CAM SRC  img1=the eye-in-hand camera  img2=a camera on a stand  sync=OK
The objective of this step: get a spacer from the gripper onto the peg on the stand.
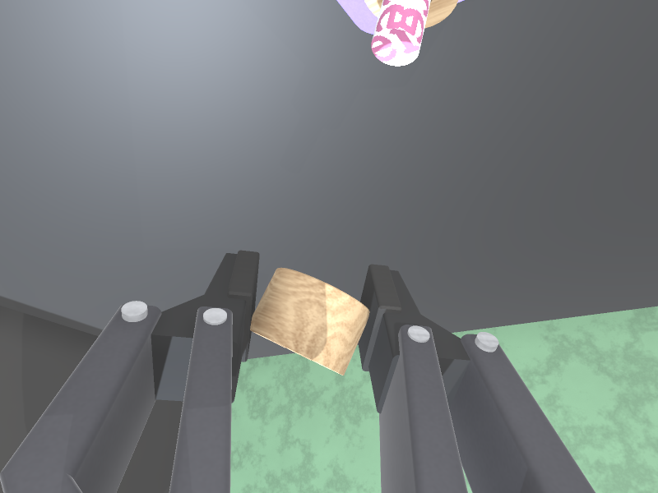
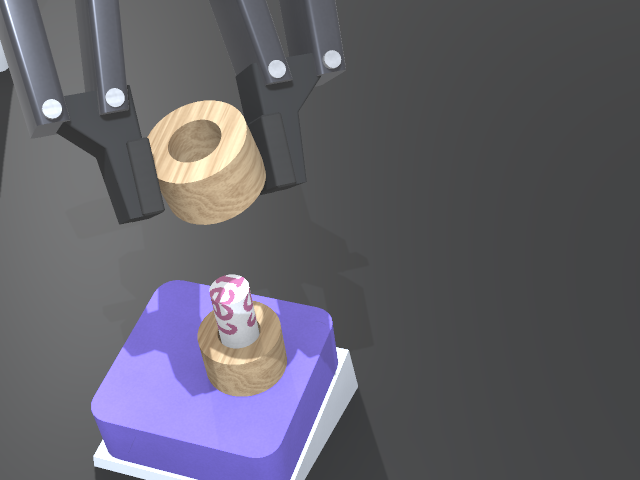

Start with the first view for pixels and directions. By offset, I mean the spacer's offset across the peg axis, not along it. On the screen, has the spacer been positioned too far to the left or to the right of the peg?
It has been positioned too far to the left.
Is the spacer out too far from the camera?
Yes
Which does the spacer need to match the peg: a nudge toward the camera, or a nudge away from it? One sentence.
It needs a nudge toward the camera.
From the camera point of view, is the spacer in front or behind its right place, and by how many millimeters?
Behind, 20.7 mm
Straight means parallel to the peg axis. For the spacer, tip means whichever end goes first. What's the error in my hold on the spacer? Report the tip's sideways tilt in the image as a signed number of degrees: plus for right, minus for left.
11°
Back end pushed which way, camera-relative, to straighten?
Toward the camera.
